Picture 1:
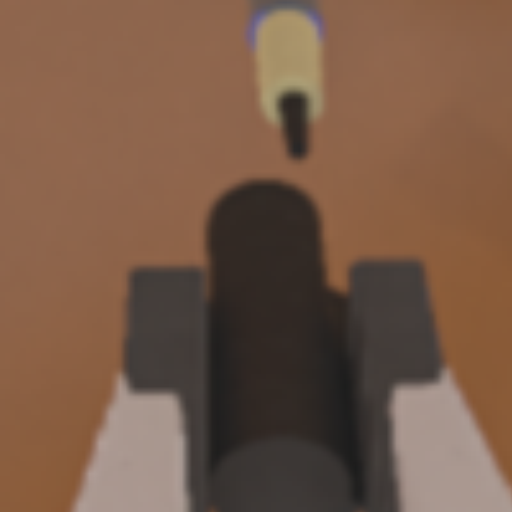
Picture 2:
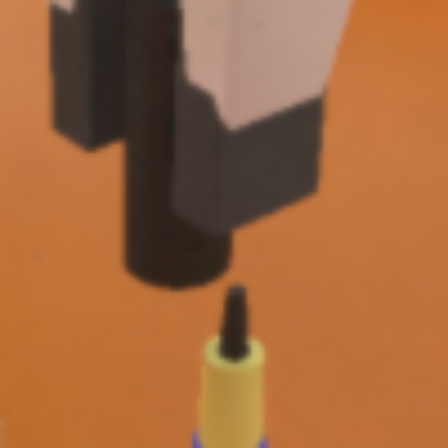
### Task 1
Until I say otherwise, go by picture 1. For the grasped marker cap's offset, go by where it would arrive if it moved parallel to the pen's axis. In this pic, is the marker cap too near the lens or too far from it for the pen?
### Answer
Too far
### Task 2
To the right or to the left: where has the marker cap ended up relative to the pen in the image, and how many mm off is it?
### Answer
To the left, 4 mm
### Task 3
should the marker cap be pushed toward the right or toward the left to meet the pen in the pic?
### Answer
toward the right
